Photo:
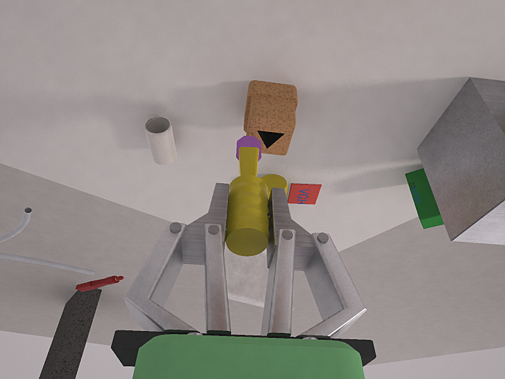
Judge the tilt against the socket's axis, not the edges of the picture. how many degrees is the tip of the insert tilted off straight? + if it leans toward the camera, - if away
-5°
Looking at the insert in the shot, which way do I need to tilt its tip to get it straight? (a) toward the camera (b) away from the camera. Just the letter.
a
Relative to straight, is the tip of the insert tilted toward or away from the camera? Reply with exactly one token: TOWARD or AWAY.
AWAY
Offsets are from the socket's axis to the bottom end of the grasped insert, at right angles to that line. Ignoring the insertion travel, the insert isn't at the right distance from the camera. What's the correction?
Move it farther from the camera.
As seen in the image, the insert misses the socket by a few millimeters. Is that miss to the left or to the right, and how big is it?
To the left, 12.4 mm
